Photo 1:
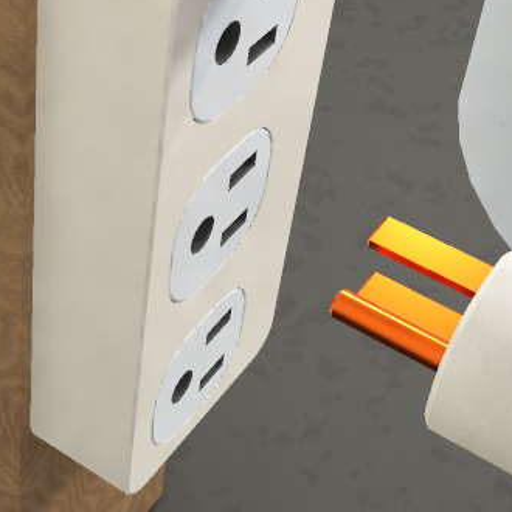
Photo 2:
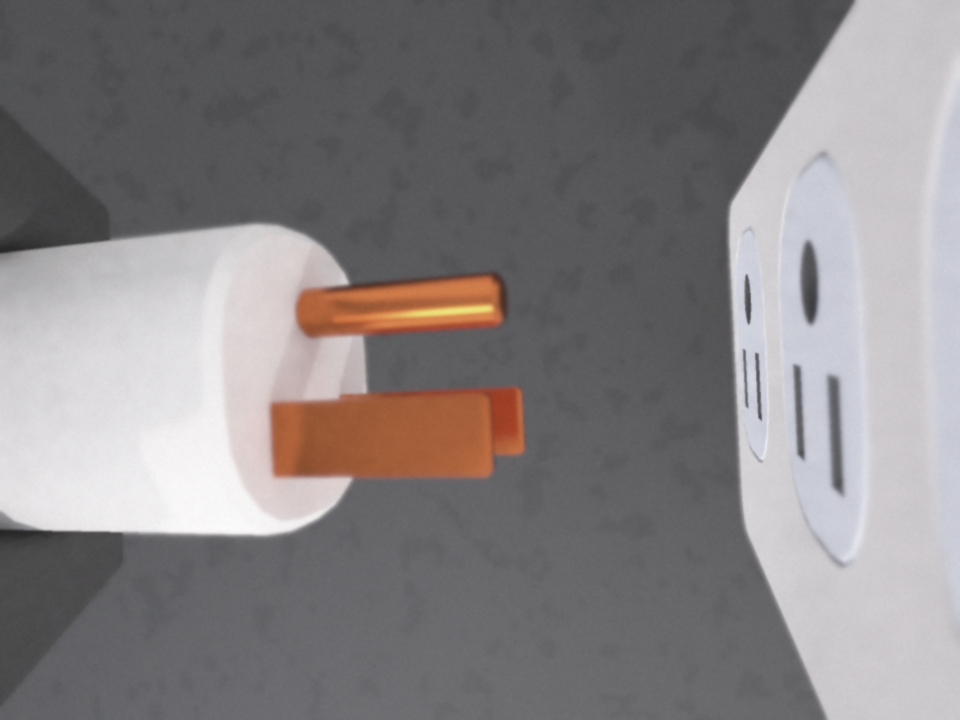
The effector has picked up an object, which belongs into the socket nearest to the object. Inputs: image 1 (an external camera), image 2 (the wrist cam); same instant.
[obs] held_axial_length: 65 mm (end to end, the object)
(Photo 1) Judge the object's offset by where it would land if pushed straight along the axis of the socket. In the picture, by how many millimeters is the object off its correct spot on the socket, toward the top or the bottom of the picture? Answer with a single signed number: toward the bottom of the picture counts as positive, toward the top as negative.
-1 mm
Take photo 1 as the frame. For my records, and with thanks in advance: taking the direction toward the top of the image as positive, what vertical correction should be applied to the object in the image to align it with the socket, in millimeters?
-1 mm
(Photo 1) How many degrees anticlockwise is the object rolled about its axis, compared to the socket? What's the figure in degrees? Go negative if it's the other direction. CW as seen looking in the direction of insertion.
3
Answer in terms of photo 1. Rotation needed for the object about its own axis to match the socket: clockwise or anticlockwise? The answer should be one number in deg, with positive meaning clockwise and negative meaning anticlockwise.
3
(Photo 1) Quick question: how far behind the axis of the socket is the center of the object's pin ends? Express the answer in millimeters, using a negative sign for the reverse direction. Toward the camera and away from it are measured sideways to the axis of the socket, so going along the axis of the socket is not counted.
-2
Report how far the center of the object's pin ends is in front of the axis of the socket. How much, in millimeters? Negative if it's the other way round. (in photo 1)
2
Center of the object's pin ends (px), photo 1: (354, 278)
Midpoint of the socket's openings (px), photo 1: (221, 215)
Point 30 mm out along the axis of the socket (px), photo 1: (386, 300)
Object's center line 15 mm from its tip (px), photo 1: (443, 323)
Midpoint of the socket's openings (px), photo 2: (812, 357)
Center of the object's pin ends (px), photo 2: (506, 366)
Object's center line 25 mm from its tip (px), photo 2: (251, 379)
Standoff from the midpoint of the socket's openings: 24 mm
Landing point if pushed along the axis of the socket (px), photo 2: (816, 351)
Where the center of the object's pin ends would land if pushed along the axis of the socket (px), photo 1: (221, 210)
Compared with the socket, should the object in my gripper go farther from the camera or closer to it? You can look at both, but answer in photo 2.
It should go farther from the camera.
